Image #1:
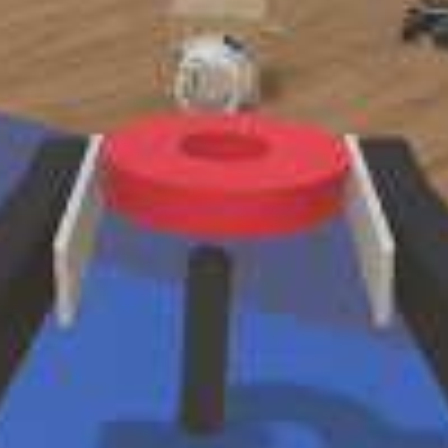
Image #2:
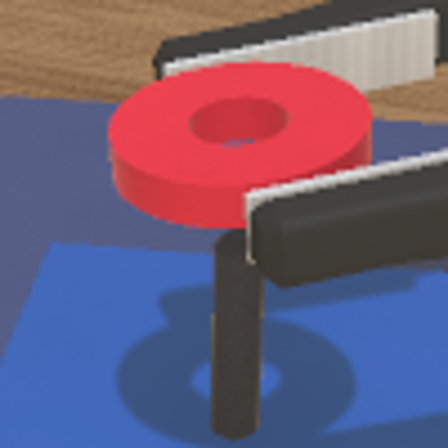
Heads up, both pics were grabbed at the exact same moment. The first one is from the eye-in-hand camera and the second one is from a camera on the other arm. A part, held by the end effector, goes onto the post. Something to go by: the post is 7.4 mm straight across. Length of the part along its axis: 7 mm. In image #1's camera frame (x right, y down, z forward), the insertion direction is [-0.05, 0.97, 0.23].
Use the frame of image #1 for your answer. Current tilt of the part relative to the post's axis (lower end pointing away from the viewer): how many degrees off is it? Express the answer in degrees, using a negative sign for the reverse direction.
-4.5
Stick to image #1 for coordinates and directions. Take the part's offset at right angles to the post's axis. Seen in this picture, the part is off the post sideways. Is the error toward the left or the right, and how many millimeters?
Toward the right, 1.3 mm
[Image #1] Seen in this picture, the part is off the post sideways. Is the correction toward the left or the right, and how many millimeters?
Toward the left, 1.3 mm
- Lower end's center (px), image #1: (222, 189)
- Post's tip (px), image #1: (210, 252)
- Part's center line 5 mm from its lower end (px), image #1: (224, 156)
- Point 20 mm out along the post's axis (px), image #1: (216, 128)
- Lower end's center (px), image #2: (240, 163)
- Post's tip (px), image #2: (239, 237)
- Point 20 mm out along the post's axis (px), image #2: (243, 105)
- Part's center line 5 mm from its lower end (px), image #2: (239, 131)
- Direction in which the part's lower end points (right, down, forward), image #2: [0.11, 0.78, 0.61]
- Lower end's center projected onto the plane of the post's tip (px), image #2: (239, 232)
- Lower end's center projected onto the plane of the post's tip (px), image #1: (219, 254)
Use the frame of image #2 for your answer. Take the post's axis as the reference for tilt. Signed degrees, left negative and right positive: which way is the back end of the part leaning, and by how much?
-4.3°
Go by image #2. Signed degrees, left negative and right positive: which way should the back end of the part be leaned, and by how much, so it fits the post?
+4.3°
